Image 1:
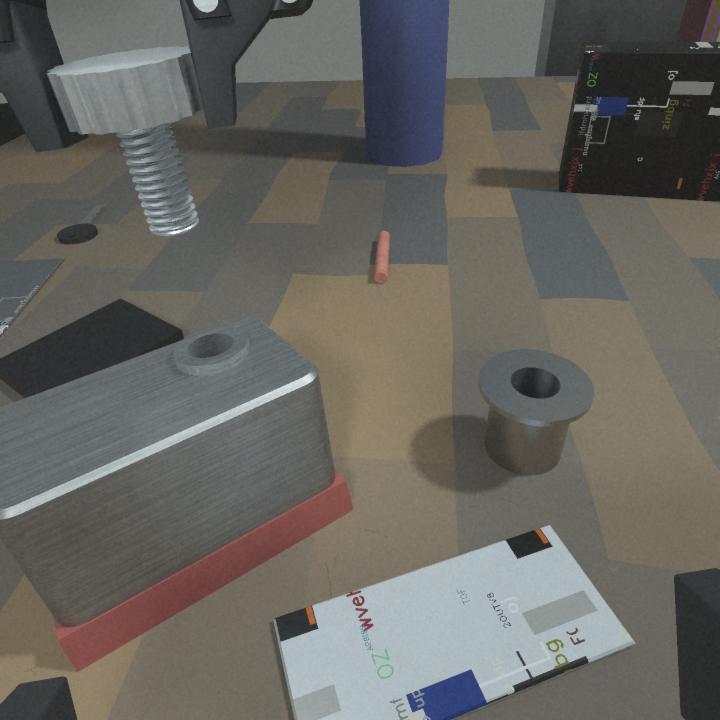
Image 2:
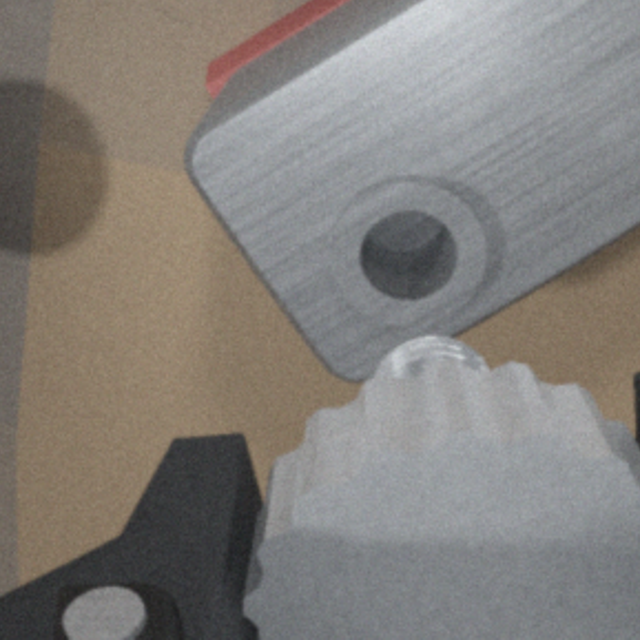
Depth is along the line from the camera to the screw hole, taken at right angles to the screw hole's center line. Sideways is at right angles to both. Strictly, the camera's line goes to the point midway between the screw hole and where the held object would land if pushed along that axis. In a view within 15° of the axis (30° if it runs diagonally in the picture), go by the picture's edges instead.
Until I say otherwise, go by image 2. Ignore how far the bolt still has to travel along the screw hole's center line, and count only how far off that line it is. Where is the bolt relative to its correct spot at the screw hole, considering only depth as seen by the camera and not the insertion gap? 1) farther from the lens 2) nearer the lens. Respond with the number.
1
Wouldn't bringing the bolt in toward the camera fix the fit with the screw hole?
Yes
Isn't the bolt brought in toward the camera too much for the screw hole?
No
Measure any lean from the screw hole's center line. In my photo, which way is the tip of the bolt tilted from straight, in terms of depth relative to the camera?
Away from the camera
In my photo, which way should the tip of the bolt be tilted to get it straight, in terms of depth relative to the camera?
Toward the camera
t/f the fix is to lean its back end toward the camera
false
